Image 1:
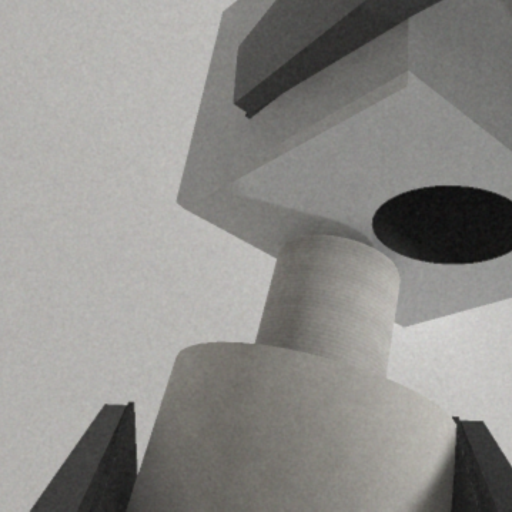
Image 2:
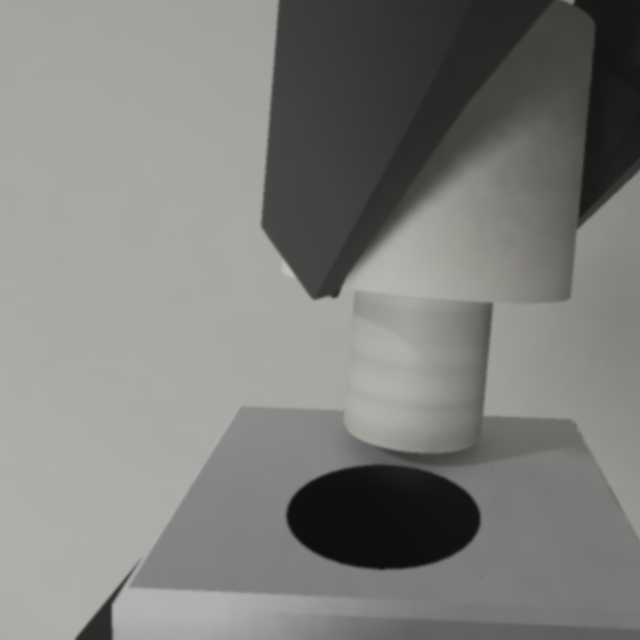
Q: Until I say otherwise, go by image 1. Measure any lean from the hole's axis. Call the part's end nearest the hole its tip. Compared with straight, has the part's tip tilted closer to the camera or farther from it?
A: Closer to the camera.

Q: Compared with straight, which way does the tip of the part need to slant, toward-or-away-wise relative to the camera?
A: Away from the camera

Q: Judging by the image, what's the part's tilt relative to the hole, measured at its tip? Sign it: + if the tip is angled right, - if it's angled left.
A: 7°

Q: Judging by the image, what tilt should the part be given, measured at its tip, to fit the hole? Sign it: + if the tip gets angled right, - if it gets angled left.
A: -7°

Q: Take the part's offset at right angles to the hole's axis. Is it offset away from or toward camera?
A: Away

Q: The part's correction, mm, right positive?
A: 16 mm

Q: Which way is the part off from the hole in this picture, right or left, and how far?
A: Left, 16 mm
